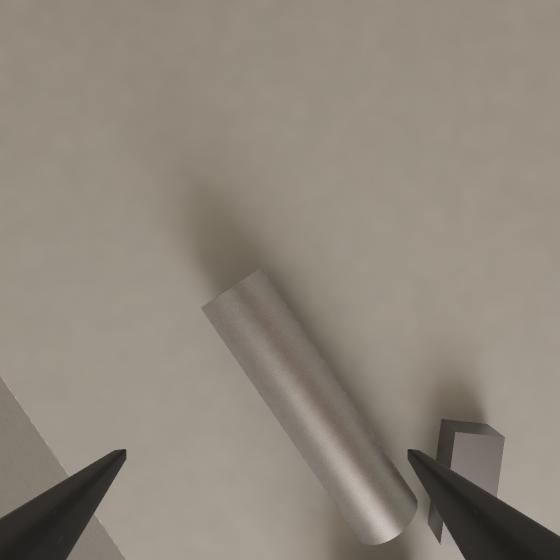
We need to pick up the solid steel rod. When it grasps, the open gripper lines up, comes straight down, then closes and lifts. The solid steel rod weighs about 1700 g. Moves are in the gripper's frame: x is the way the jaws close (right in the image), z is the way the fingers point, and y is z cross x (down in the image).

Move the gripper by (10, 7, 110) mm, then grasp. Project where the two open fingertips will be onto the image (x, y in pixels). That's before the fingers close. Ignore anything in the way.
(204, 385) and (367, 386)

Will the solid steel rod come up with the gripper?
No.
